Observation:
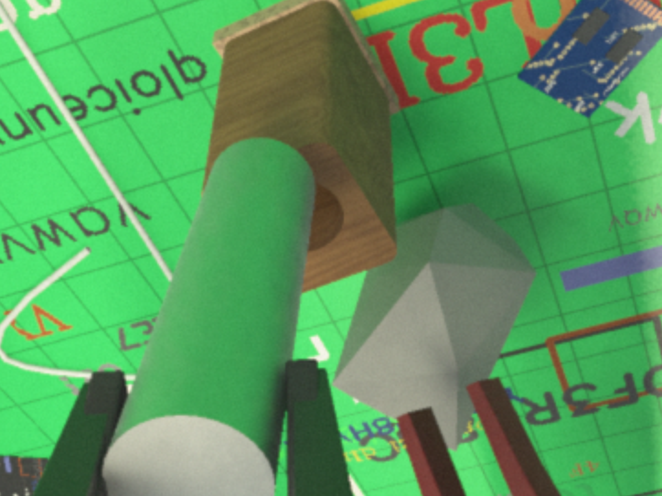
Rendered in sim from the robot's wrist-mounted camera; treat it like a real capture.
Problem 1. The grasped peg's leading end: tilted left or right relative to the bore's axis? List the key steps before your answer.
Leading end at (262, 187)
50 mm back along its center line: (238, 286)
If it were straight, that would be at (249, 335)
The difference has a component of 13.5 px left
At about 4.85 px/mm, that's 13.5 / 4.85 = 2.8 mm
Its tail end leans asin(2.8 / 50) = 3° that way, so its leading end points right
Final answer: right
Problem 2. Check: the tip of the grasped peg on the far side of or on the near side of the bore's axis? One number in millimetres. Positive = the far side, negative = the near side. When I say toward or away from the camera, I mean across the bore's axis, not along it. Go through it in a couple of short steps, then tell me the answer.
Leading end at (262, 187), bore at (295, 217)
Gap along the axis ≈ 13.6 mm
Pushed straight in, it lands at (265, 154)
Its miss has a component of 60.2 px to the near side
Scale that way ≈ 2.96 px/mm
Offset = 60.2 / 2.96 = 20.3 mm
Final answer: -20.3
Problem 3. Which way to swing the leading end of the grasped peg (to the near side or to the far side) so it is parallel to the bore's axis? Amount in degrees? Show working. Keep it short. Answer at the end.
If it were straight, the grasped peg would be seen about 39° from end-on
It's seen about 25° from end-on
Its tail end leans 39 - 25 = 14° to the near side, so its leading end points to the far side
Final answer: near side, 14°
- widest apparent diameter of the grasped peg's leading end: 107 px
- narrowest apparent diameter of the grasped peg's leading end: 95 px
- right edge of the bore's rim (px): (343, 220)
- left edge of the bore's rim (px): (245, 213)
